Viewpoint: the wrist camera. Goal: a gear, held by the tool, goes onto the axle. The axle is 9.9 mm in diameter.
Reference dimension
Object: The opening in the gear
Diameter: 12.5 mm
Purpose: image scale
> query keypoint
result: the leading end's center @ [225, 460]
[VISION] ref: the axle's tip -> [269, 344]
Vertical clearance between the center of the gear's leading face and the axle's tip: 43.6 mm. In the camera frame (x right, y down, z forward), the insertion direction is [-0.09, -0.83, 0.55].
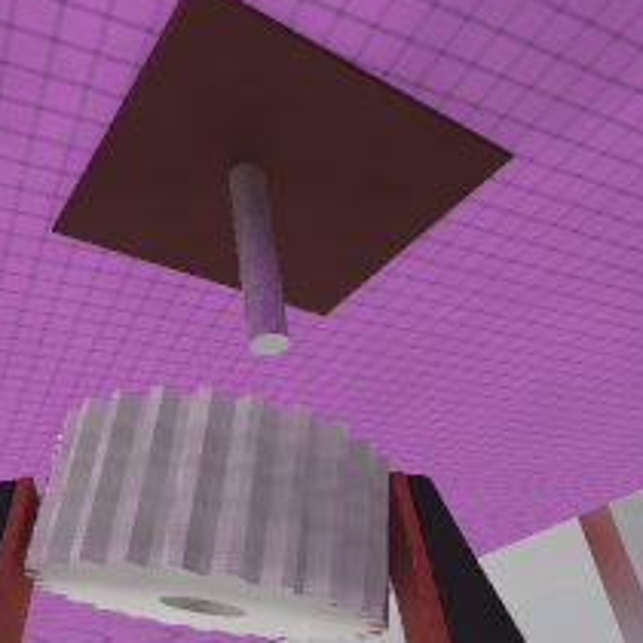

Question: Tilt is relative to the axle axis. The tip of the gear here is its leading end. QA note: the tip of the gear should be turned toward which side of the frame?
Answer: Left
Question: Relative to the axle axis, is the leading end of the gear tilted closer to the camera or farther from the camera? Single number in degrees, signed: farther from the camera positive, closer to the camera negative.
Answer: -1
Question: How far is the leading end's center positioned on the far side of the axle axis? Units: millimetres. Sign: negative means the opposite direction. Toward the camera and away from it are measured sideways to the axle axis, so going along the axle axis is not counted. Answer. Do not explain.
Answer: -38.2
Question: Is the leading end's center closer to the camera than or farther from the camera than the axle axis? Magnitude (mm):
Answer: 38.2 mm closer
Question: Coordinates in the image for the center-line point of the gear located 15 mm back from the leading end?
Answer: [209, 560]
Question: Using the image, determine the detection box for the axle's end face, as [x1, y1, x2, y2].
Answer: [248, 333, 290, 355]
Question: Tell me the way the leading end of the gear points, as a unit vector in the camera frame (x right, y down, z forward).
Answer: [0.14, -0.85, 0.51]
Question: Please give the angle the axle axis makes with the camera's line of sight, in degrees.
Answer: 58
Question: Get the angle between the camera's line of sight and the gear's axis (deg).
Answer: 70
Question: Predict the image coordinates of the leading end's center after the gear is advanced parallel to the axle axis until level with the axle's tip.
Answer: [207, 245]
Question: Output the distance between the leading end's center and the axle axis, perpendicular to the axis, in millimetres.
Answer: 39.7
